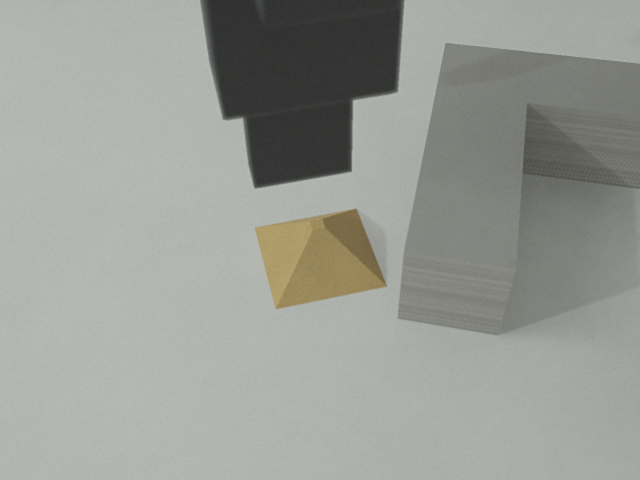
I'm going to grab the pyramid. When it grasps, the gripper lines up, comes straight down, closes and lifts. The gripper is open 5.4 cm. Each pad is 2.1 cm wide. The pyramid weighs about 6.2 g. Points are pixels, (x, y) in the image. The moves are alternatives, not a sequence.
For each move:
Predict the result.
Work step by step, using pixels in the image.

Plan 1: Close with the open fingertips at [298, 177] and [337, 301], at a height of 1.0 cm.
Way in: clear.
The fingers overlap it by 0.5 cm from their tips.
They meet a corner or a slope.
That's too steep for friction to hold.
Answer: It slips out of the fingers as they lift.

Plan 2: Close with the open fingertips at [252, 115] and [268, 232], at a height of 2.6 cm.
Way in: clear.
Between the pads: nothing. They close 1.4 cm short of it.
Answer: The fingers miss it, and close on air.
